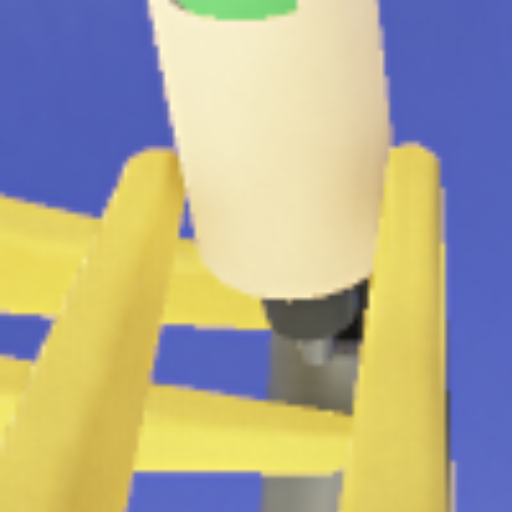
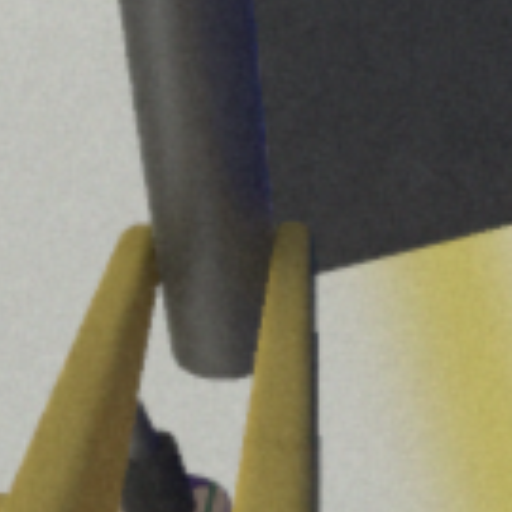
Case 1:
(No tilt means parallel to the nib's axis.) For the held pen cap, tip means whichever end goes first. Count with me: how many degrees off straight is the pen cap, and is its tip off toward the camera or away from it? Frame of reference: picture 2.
11.4 degrees, away from the camera.
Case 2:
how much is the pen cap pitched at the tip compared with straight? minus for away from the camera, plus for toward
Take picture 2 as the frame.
-11.4°
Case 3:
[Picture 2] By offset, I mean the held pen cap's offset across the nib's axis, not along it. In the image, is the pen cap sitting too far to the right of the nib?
Yes
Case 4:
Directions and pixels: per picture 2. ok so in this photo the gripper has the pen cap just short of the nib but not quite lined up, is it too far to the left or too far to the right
too far to the right
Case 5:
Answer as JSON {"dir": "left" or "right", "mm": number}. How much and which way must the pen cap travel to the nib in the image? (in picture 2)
{"dir": "left", "mm": 11.7}
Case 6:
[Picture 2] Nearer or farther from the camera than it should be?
nearer
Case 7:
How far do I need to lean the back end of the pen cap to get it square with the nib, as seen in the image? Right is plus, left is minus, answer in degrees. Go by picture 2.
-3.6°
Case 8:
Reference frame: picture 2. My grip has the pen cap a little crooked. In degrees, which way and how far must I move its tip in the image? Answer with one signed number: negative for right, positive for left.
-3.6°
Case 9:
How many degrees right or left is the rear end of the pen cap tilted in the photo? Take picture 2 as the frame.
3.6° right.
